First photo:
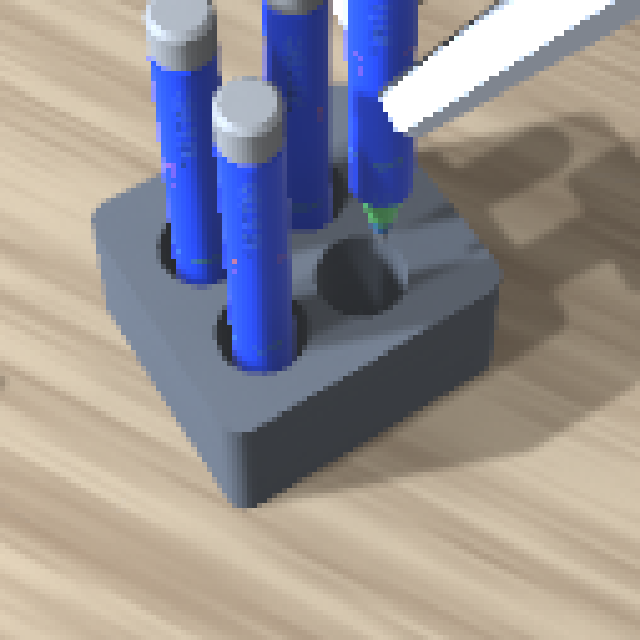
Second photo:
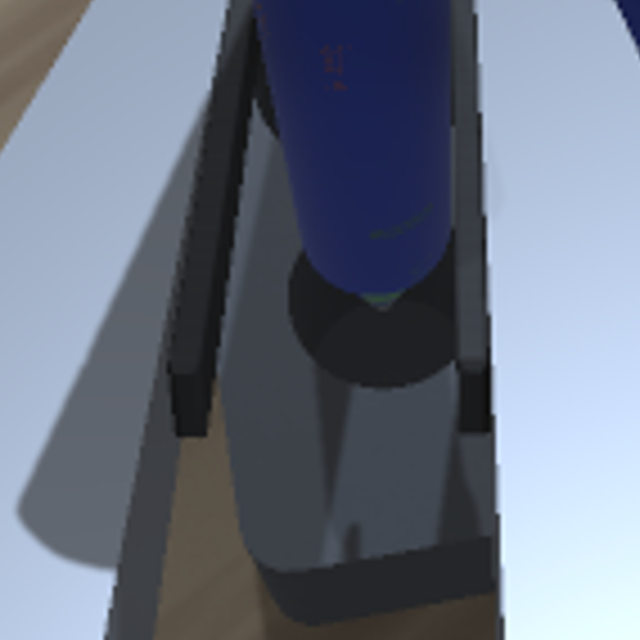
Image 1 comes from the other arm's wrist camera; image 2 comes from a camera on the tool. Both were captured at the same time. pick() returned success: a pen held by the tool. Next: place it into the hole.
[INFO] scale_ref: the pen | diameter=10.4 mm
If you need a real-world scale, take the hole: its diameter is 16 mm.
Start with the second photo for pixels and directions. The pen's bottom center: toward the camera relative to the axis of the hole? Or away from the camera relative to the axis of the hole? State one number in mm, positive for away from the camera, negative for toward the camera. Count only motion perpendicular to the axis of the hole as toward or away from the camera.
-3.6
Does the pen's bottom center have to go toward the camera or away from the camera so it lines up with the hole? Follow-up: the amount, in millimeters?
Away, 3.6 mm
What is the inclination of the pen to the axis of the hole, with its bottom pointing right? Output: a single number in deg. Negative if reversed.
0
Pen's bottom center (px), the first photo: (382, 240)
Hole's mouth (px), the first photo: (362, 275)
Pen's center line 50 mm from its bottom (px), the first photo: (381, 57)
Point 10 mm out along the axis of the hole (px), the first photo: (362, 243)
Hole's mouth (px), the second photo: (384, 294)
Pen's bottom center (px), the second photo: (383, 305)
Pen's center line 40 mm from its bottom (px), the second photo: (361, 89)
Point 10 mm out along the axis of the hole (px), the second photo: (380, 254)
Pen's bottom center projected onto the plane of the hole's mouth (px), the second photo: (386, 337)
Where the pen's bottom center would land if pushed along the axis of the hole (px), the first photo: (381, 267)
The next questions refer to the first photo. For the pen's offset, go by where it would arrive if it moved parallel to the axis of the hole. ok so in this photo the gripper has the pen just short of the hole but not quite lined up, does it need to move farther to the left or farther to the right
farther to the left
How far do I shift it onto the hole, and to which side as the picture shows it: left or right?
3.3 mm to the left
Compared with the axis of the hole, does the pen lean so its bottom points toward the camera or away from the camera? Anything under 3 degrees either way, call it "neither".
neither
